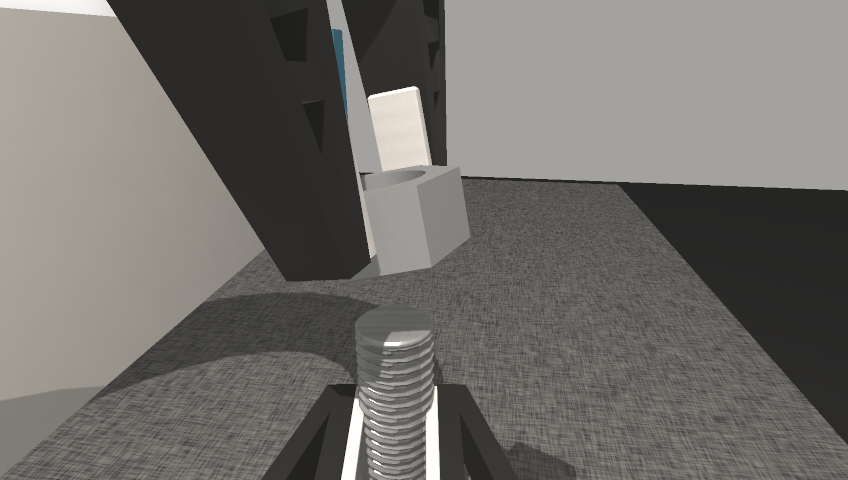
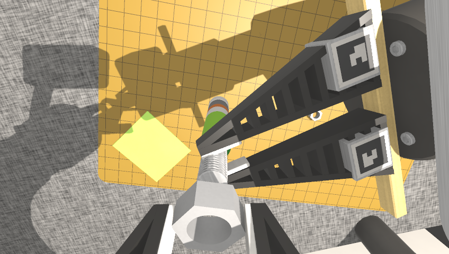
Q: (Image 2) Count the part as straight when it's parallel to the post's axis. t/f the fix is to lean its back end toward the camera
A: true
